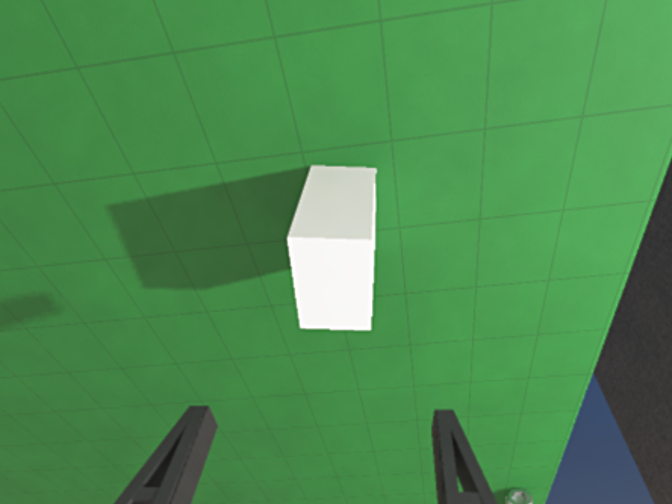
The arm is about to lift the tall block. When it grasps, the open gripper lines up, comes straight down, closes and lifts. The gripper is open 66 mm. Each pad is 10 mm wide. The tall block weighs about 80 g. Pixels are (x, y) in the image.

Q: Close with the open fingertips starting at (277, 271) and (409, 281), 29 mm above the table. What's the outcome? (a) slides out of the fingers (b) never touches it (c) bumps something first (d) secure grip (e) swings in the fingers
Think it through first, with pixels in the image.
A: Way in: clear.
The fingers overlap it by 40 mm from their tips.
Width at the pads: 30 mm
Once gripped, the pads press on it head-on.
Weight: about 80 g
Center of mass: (339, 244), 20 mm horizontally from the middle of where it's gripped
The pads can hold that.
Answer: d
